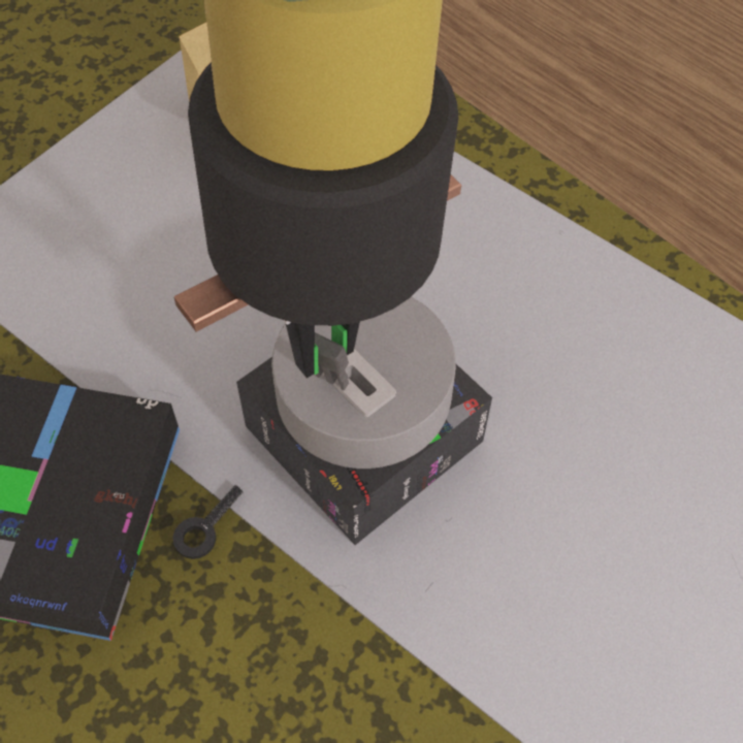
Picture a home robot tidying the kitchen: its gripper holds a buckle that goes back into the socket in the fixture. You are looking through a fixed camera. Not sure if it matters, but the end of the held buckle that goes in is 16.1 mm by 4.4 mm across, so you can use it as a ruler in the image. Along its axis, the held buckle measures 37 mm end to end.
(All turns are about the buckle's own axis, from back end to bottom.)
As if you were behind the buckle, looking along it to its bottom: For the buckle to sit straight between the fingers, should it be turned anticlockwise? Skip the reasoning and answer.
No
